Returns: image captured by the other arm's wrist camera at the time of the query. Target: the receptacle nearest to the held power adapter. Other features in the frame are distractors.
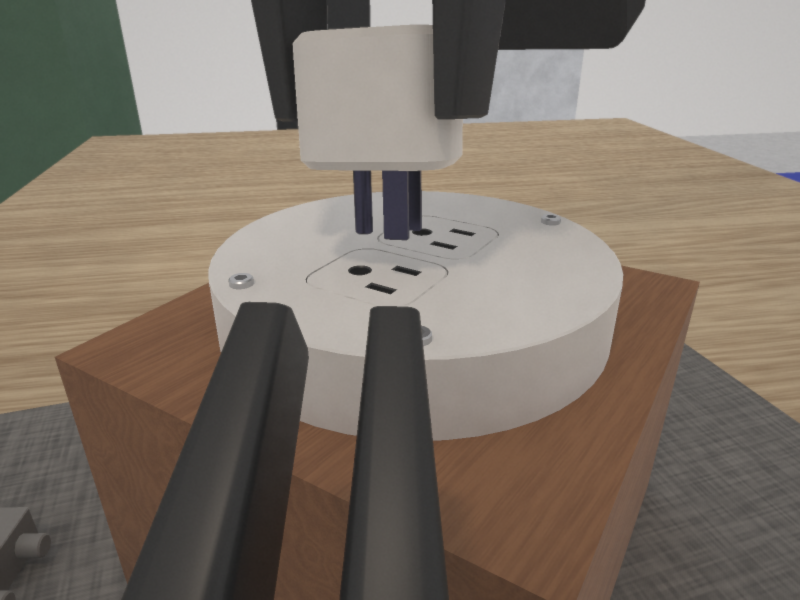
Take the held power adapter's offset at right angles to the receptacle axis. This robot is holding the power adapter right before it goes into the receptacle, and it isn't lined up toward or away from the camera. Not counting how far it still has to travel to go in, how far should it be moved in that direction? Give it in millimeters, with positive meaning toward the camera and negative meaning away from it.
+3.1 mm
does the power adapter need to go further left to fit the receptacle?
yes
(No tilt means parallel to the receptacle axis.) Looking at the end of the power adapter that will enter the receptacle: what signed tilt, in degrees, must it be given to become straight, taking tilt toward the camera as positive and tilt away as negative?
-9.9°
